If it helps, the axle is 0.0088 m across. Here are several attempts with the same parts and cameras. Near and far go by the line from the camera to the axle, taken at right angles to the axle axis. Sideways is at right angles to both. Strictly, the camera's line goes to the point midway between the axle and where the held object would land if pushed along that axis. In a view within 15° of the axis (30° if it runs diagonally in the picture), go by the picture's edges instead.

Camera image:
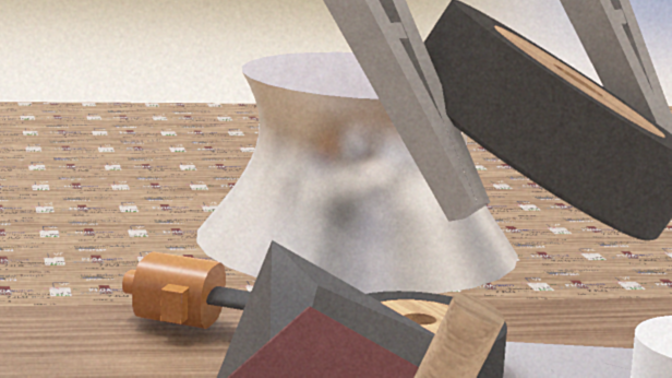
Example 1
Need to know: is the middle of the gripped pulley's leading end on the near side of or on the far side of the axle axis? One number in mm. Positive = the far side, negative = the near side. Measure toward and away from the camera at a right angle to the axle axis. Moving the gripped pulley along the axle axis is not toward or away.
+1.3

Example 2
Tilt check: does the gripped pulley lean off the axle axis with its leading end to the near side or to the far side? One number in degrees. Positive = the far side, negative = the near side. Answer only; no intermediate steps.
-9

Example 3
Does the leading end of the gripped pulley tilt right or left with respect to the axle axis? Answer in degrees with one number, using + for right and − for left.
-9

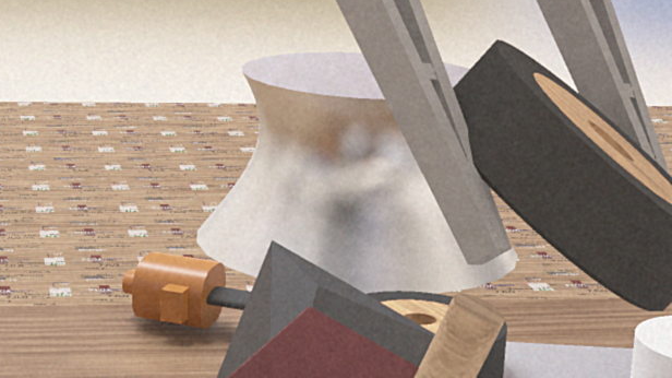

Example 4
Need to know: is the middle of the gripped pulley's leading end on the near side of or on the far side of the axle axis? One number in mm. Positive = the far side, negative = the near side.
-0.6

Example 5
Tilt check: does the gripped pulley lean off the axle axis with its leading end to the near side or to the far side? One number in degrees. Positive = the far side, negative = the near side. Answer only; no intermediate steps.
-7

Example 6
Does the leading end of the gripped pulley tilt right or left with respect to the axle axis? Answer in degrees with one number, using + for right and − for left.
-17

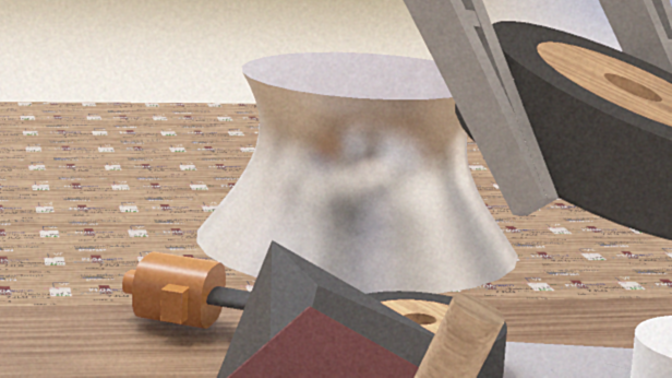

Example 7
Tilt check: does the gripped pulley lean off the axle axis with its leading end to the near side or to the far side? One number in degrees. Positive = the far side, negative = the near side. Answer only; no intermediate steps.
0

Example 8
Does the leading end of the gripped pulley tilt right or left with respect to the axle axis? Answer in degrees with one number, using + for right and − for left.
+1

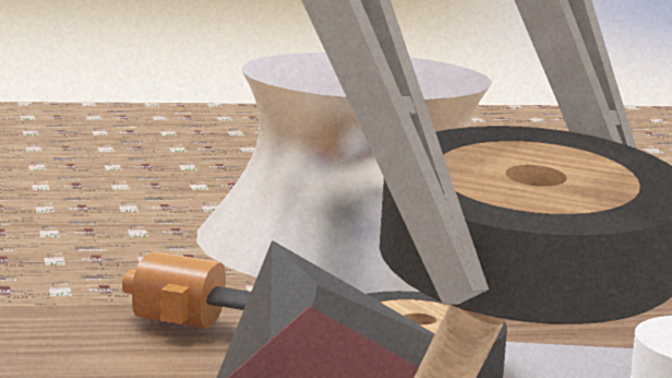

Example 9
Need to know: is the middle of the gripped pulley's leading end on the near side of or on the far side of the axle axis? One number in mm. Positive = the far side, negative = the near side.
-2.3

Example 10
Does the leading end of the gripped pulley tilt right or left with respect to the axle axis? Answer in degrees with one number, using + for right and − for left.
+19

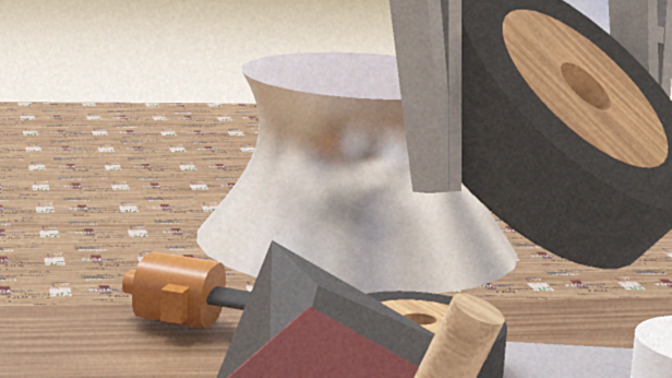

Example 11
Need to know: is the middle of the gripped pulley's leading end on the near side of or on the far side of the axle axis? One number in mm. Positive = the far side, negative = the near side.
-7.5

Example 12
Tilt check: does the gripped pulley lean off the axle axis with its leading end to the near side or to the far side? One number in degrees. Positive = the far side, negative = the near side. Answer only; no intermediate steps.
+10

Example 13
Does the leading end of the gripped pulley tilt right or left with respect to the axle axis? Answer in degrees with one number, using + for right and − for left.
-18

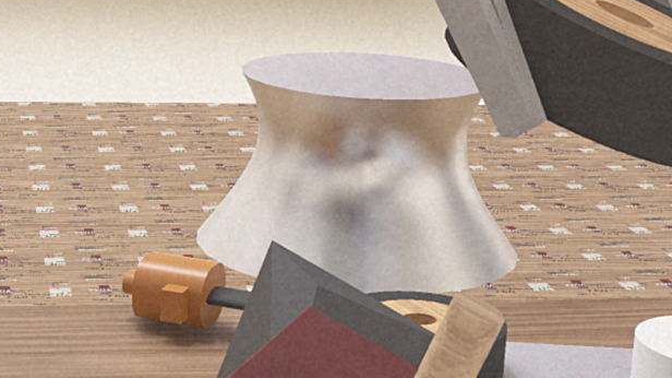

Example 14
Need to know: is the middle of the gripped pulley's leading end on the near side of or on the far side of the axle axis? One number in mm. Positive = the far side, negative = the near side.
0.0

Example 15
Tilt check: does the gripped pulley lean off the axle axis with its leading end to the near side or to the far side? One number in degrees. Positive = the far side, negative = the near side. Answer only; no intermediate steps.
0

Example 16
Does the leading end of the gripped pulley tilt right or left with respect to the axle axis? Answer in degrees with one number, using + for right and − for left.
0

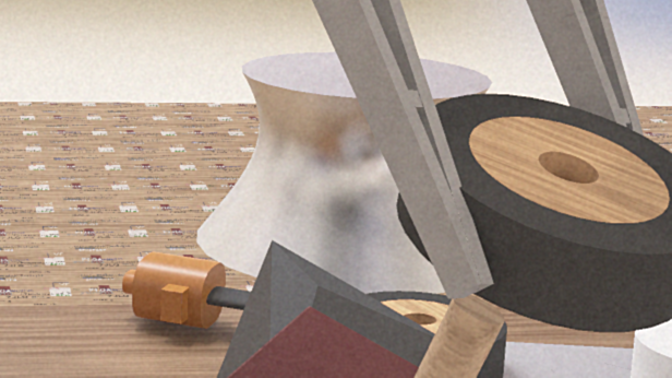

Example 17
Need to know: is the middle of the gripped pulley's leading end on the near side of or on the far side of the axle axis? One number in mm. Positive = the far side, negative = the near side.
-2.5

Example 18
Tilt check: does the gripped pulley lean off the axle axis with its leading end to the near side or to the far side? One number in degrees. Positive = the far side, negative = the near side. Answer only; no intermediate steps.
+9

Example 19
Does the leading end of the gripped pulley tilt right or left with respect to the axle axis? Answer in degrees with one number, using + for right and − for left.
+6

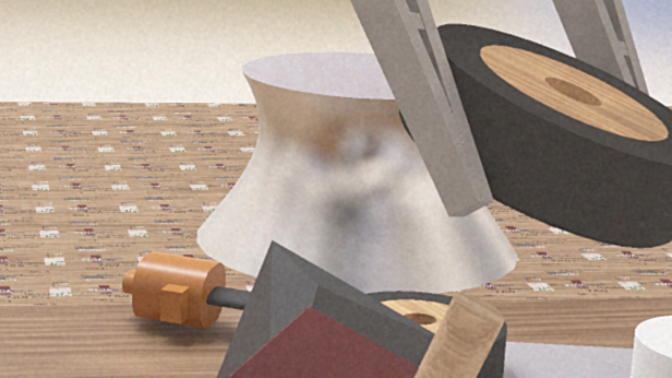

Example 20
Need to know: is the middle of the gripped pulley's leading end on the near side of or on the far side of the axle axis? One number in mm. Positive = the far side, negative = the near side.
+1.0

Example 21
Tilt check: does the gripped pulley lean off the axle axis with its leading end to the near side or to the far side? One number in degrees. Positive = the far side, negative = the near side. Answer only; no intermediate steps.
0

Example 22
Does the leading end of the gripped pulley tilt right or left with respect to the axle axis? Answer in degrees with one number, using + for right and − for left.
0
